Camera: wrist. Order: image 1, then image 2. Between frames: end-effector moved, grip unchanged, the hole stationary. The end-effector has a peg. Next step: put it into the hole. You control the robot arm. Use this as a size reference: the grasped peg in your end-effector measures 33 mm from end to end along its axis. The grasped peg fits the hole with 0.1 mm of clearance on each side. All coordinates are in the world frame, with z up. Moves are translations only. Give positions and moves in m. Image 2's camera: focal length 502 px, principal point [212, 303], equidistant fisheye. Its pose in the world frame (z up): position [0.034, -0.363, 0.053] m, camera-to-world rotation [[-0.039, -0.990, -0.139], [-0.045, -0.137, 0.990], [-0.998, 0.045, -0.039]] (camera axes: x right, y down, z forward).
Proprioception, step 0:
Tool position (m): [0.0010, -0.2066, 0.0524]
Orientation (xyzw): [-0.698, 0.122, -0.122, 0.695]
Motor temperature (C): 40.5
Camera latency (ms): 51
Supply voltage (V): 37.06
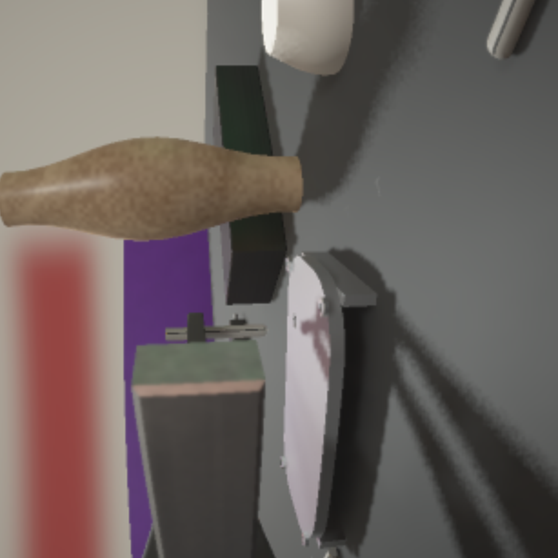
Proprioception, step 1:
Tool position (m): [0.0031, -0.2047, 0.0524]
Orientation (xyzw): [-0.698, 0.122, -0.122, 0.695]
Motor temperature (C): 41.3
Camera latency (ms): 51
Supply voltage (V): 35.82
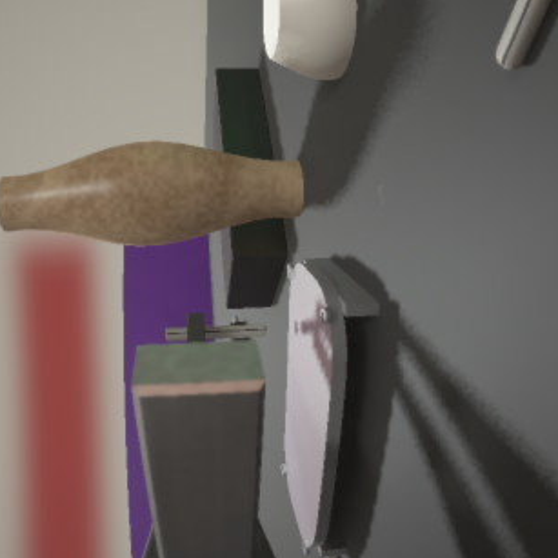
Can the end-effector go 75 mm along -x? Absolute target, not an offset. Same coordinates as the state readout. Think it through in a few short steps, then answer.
Now at [0.0031, -0.2047, 0.0524]
Move by [-0.0750, 0.0000, 0.0000]
x: 0.0031 - 0.0750 = -0.0719
y: -0.2047 + 0.0000 = -0.2047
z: 0.0524 + 0.0000 = 0.0524
So: [-0.0719, -0.2047, 0.0524]
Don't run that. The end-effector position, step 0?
[0.0010, -0.2066, 0.0524]
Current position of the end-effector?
[0.0031, -0.2047, 0.0524]
